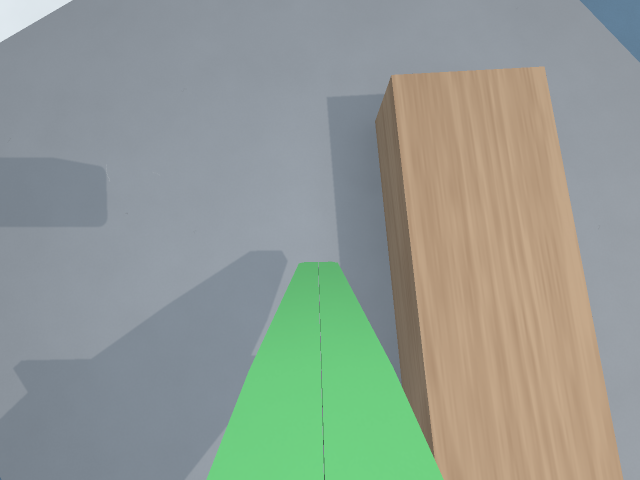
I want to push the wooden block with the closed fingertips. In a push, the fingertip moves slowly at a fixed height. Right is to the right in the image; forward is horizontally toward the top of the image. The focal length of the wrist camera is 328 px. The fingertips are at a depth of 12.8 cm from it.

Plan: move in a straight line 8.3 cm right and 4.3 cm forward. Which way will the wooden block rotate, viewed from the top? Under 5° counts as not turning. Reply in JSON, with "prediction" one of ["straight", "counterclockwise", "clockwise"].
{"prediction": "clockwise"}

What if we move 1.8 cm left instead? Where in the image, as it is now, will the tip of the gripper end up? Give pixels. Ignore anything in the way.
(273, 265)

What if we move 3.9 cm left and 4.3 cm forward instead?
(223, 161)

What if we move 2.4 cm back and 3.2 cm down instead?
(317, 321)

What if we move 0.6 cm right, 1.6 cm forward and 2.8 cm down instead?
(329, 237)

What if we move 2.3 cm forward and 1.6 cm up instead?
(318, 198)
